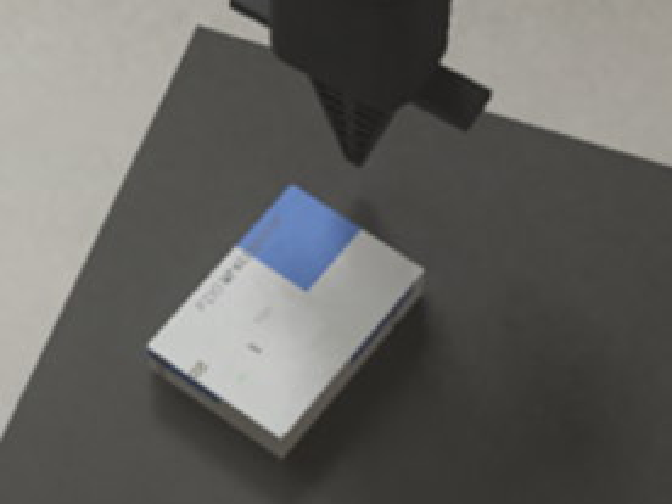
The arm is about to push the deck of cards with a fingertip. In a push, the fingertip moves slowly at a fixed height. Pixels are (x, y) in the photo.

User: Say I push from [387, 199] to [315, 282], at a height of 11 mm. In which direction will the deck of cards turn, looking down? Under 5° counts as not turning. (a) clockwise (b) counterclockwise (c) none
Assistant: c
